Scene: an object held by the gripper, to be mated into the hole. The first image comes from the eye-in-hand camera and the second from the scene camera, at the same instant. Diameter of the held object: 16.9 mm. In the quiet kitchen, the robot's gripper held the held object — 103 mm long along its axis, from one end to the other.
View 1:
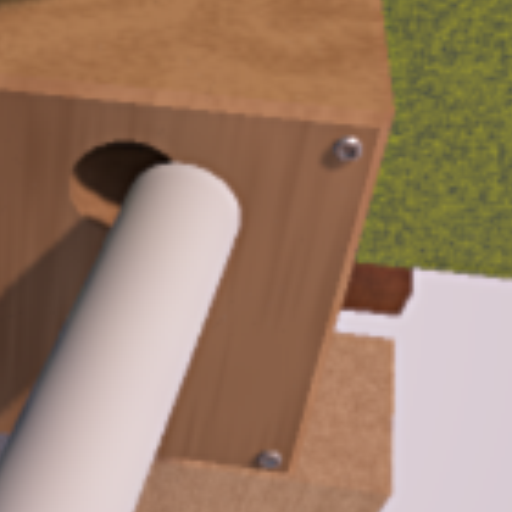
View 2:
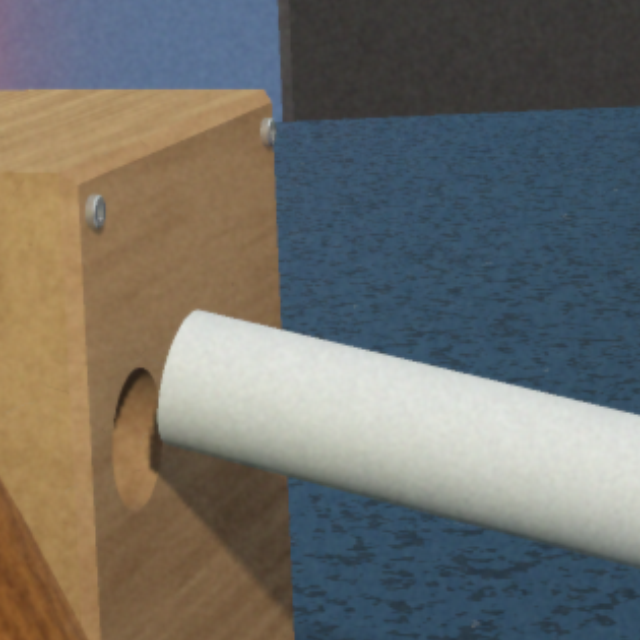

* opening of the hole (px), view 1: (126, 188)
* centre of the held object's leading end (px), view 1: (182, 211)
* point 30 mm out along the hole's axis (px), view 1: (108, 319)
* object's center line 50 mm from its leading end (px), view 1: (82, 445)
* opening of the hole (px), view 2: (138, 439)
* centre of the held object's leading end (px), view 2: (183, 377)
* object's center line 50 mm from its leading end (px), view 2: (591, 479)
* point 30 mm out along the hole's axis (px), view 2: (373, 452)
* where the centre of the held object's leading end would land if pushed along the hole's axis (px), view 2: (128, 374)
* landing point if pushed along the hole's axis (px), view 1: (185, 182)
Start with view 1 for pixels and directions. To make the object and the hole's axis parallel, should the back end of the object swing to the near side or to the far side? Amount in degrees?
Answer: far side, 1°
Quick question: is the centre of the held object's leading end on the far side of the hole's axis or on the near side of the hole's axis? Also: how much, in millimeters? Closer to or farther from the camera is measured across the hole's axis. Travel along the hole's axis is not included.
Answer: near side, 2.2 mm
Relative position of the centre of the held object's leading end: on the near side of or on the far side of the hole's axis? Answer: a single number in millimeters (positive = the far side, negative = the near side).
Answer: -2.2
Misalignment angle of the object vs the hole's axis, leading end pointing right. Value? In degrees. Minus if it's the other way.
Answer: 11
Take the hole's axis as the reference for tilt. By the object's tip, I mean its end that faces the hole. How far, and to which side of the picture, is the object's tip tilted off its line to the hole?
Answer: 11° to the right
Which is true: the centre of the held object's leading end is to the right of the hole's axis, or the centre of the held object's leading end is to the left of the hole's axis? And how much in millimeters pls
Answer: right, 8.7 mm
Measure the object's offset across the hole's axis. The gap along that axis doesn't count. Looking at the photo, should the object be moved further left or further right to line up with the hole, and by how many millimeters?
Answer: Further left, 8.7 mm
